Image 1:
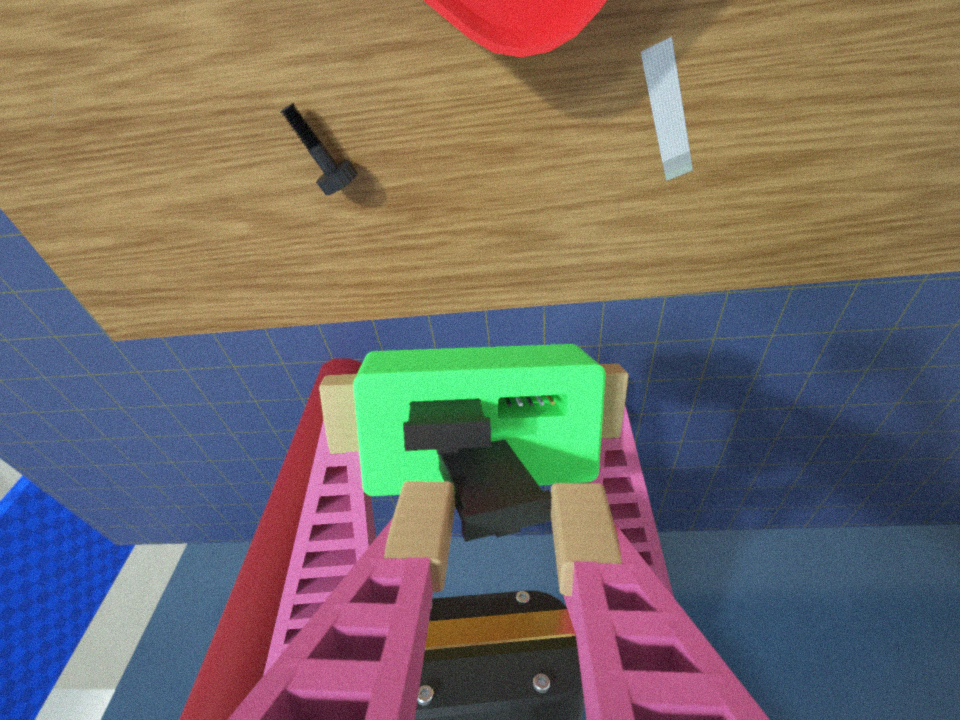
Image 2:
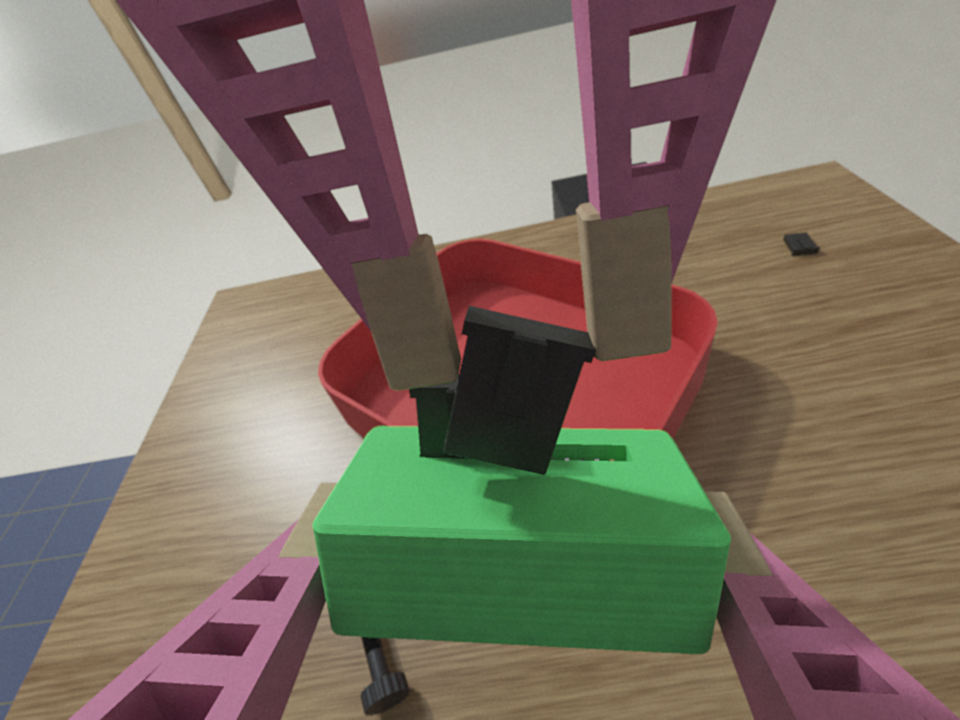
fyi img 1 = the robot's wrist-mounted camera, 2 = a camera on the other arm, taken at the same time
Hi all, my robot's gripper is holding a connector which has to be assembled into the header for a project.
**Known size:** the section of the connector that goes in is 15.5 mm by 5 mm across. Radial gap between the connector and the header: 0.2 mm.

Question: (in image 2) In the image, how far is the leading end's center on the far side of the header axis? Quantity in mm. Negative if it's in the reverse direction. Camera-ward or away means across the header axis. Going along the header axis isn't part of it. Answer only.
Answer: -9

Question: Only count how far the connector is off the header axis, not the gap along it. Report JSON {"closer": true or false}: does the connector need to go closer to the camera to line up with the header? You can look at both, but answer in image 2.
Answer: {"closer": false}

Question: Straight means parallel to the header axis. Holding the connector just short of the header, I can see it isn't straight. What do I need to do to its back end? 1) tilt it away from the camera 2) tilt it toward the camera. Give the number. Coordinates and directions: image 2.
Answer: 1

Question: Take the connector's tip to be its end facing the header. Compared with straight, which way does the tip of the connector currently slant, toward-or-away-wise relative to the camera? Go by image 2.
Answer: Away from the camera

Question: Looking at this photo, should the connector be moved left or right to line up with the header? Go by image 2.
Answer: It should be moved right.

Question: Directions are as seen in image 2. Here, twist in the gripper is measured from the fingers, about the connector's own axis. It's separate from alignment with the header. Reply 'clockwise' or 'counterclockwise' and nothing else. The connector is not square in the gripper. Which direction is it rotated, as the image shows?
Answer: clockwise

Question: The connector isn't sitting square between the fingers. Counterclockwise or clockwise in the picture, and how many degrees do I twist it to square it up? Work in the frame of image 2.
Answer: Counterclockwise, 2.2°

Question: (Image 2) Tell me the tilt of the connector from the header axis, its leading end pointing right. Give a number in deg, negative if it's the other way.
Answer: -13.9

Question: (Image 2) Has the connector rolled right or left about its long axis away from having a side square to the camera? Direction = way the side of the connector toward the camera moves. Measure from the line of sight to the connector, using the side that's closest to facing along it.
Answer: right
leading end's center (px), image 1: (472, 454)
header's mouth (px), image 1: (532, 406)
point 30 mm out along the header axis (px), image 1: (570, 475)
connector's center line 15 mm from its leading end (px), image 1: (497, 496)
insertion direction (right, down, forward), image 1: [-0.10, -0.28, 0.95]
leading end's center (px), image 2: (495, 454)
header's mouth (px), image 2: (582, 452)
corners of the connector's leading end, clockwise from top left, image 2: (447, 434), (544, 455), (545, 476), (442, 454)
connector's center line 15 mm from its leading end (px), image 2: (518, 369)
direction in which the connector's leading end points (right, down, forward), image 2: [-0.20, 0.87, 0.45]
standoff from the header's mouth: 4 mm
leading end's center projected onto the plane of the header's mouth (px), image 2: (495, 479)
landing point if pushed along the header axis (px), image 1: (470, 444)

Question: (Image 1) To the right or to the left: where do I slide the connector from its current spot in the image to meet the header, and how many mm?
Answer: To the right, 16 mm

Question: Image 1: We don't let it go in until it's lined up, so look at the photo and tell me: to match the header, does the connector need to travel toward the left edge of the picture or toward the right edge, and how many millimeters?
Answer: Toward the right edge, 16 mm
